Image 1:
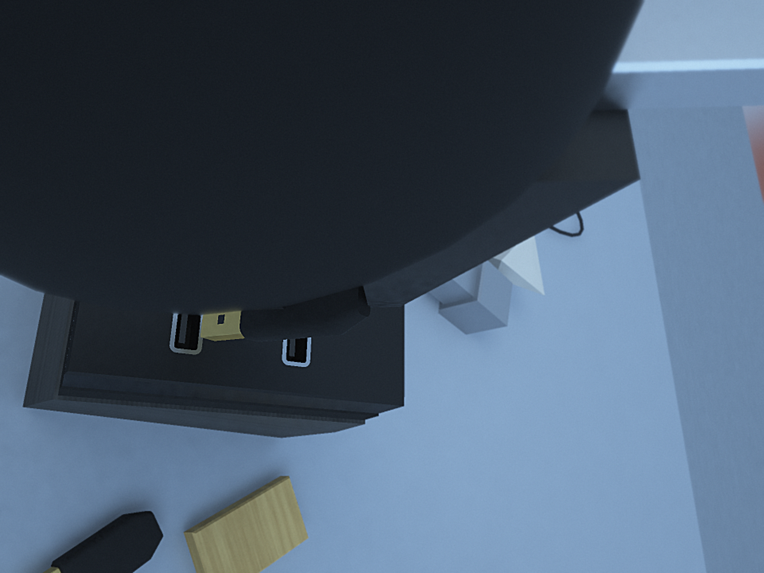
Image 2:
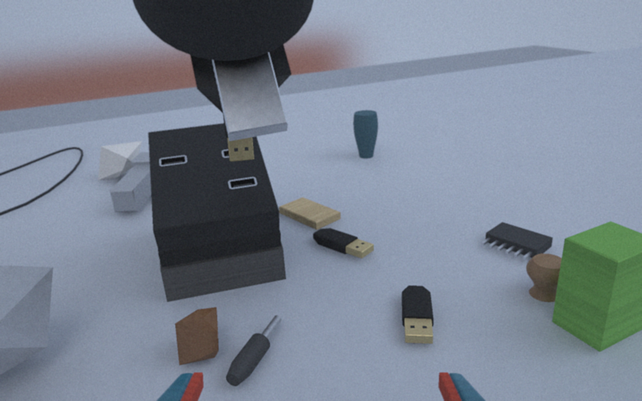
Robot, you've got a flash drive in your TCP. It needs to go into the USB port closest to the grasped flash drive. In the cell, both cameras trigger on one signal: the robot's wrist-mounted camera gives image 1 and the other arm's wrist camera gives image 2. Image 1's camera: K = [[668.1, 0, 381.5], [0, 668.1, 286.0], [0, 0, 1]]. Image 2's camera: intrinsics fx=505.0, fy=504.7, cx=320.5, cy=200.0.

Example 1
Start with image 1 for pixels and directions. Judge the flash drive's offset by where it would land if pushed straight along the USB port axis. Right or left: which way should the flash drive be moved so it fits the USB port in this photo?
left
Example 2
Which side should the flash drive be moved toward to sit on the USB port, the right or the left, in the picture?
left
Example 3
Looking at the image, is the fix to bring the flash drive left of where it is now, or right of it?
The fix is to bring it left.
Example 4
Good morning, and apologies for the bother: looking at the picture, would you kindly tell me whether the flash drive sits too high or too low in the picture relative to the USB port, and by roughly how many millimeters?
Too low, by 0.8 mm
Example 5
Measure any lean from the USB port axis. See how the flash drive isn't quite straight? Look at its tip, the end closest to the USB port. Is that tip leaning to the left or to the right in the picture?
Left
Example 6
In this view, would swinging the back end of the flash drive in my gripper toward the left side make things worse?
No
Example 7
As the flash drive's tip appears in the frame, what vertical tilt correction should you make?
Tip tilted down
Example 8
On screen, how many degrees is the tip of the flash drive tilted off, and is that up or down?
4°, up
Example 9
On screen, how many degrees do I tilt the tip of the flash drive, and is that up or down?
4°, down
